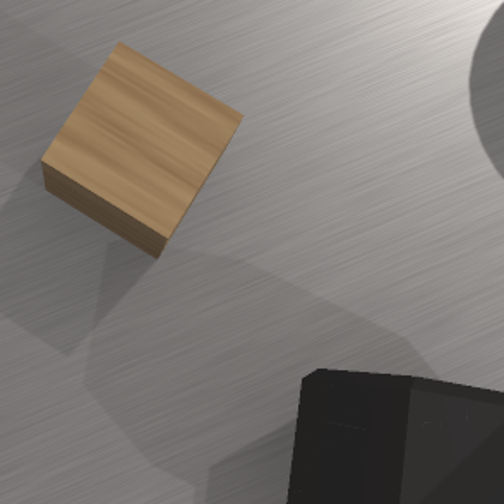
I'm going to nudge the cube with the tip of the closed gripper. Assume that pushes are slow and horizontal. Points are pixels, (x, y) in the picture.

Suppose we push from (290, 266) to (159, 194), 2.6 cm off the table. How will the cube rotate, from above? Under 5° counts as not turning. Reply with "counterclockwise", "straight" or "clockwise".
clockwise
